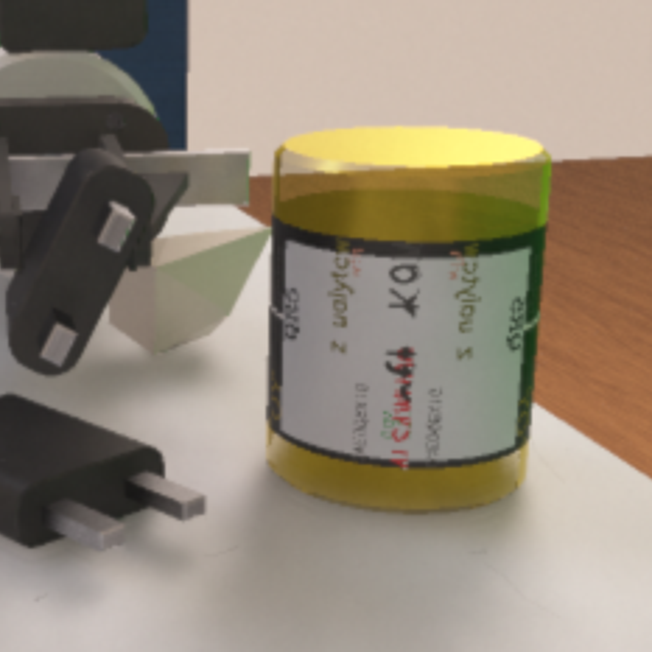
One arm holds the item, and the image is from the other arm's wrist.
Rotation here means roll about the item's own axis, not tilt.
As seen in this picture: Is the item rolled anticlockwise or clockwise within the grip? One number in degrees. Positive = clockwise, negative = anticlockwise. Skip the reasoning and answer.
27
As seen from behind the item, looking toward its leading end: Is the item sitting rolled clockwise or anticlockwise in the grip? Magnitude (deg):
Anticlockwise, 27°
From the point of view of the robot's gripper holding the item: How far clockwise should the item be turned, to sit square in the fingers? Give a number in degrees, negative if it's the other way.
27
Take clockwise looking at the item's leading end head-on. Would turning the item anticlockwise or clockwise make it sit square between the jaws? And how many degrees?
Anticlockwise, 27°
